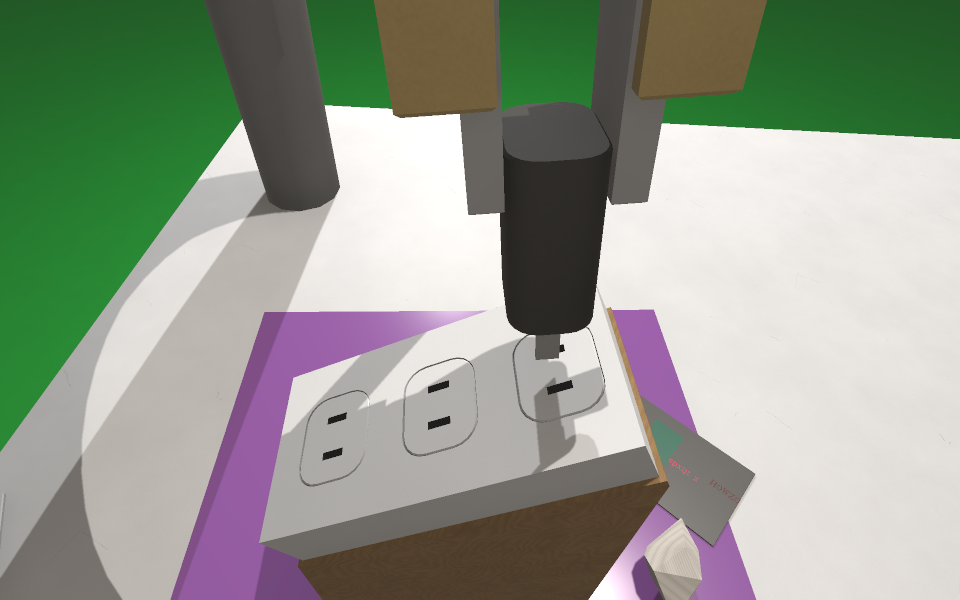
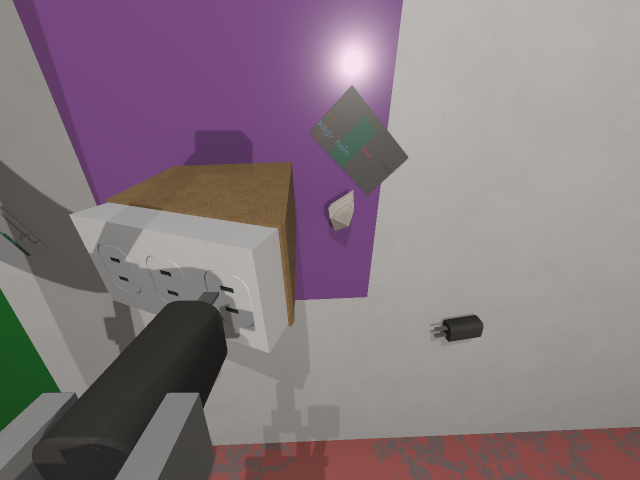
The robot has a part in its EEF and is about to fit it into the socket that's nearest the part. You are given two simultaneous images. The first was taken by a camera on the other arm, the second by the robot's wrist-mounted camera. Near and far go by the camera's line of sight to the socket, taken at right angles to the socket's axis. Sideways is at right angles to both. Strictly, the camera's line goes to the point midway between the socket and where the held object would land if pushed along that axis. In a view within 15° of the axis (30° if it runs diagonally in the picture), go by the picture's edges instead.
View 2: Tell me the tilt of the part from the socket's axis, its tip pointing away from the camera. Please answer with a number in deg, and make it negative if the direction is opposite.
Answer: 19

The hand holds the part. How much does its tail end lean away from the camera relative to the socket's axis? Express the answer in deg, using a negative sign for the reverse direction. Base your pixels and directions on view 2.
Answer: -19

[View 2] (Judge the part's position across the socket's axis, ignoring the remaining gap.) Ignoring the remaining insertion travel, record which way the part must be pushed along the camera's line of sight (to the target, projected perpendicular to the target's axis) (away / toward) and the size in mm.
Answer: Away, 2.8 mm

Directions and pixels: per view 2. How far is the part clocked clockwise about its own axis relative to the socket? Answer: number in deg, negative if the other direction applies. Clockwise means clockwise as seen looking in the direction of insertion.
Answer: 0

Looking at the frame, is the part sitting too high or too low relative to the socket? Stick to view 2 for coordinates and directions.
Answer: Too high

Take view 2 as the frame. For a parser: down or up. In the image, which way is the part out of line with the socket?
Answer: up
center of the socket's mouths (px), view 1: (555, 368)
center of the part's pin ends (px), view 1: (543, 341)
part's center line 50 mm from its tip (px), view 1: (549, 182)
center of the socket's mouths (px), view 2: (229, 300)
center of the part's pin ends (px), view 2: (214, 305)
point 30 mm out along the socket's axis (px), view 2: (176, 351)
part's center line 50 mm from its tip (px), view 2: (136, 425)
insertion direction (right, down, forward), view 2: [0.36, -0.44, 0.82]
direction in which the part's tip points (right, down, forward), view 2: [0.00, -0.37, 0.93]
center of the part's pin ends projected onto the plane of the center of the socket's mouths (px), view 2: (227, 293)
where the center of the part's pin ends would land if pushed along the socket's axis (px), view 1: (553, 357)

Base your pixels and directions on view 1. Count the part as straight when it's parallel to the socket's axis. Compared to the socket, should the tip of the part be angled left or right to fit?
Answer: Right.

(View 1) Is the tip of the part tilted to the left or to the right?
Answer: The tip is tilted to the left.
